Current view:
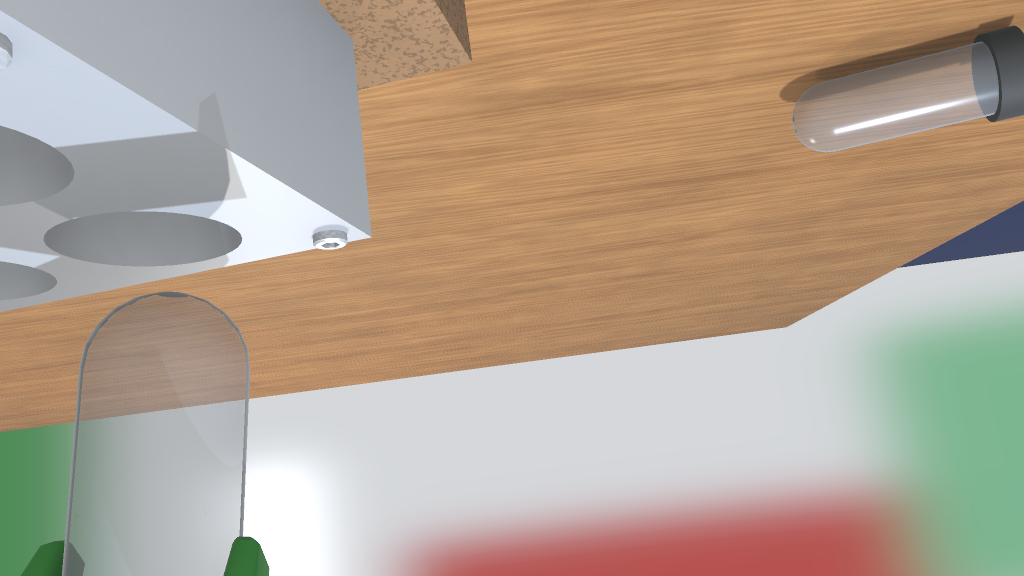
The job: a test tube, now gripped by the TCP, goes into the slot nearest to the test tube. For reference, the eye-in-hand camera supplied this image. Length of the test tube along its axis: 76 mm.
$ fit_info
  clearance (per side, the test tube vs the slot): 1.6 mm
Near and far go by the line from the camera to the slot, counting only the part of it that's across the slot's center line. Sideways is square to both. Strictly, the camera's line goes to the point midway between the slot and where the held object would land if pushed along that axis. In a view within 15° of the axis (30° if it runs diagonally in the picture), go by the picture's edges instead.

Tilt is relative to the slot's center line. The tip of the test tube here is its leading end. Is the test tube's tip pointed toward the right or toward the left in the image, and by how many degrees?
Toward the right, 5°

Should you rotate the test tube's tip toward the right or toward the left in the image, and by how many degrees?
Toward the left, 5°

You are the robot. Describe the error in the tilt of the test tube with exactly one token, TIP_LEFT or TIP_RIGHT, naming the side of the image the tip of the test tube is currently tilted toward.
TIP_RIGHT

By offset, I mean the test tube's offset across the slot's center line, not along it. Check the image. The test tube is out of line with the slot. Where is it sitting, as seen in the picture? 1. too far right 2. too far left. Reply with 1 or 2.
1

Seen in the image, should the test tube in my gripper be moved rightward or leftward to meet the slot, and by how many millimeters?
Leftward, 3.5 mm

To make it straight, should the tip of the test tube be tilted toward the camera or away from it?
The tip should be tilted 3° away from the camera.

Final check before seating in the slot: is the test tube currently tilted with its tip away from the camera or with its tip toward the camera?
It is tilted with its tip 3° toward the camera.

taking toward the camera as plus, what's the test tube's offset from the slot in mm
-6.3 mm

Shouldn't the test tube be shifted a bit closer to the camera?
Yes

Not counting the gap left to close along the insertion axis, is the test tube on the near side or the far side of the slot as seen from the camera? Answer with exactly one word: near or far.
far
